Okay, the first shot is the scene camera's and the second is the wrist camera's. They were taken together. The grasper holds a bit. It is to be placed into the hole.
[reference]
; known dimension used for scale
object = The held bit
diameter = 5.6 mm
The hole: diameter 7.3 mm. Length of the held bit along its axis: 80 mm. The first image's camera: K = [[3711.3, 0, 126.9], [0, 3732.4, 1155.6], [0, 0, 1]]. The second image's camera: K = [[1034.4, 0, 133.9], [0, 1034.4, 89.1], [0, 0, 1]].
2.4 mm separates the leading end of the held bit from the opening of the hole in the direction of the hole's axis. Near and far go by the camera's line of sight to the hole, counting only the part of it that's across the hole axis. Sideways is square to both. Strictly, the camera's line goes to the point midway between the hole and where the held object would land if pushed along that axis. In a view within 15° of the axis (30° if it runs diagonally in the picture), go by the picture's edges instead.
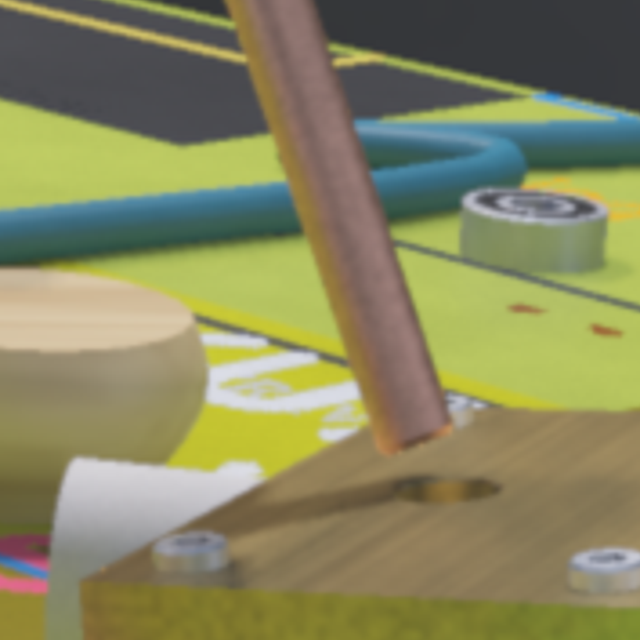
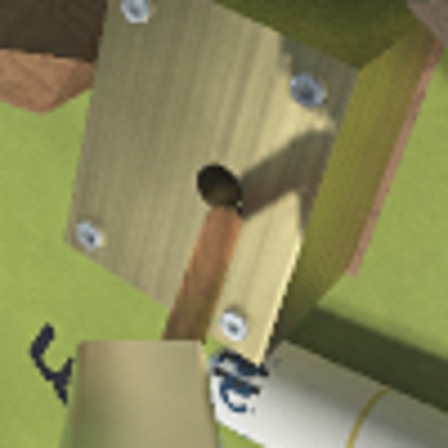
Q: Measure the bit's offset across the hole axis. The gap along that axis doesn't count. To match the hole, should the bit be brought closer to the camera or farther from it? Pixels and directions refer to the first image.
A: Closer
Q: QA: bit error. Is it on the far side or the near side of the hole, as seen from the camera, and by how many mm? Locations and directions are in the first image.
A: Far side, 3.8 mm
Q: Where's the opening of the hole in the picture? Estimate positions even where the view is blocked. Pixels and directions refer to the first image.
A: x=447, y=490
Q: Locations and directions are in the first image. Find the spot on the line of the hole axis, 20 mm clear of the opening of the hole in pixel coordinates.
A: x=435, y=191
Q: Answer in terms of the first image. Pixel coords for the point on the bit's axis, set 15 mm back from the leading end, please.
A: x=348, y=234
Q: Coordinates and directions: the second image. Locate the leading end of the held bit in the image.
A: x=224, y=220
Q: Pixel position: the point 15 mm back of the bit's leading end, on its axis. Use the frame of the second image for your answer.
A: x=200, y=289
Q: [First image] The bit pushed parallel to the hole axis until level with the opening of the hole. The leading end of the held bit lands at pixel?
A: x=420, y=479
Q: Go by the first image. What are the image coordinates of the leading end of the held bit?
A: x=418, y=445
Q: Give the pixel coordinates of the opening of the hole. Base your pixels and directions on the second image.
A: x=218, y=187
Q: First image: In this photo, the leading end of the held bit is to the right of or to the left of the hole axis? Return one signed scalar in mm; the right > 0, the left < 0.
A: -1.8
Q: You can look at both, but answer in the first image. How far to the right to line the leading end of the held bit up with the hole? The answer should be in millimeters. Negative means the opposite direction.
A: 1.8
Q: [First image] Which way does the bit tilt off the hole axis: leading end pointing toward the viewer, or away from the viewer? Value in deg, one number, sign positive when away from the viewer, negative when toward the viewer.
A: -12
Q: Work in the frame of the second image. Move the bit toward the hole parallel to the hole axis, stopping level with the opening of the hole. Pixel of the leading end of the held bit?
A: x=232, y=213
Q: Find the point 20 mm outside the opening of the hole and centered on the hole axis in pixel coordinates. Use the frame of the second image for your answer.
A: x=141, y=248
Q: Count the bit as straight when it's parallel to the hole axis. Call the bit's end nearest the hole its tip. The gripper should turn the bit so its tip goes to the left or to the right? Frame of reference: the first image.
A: So the tip goes to the left.
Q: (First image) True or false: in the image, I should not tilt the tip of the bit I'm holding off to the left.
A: False
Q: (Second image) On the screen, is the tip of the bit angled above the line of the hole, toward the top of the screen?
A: Yes
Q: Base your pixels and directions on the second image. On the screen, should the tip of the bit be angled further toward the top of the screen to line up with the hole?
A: No
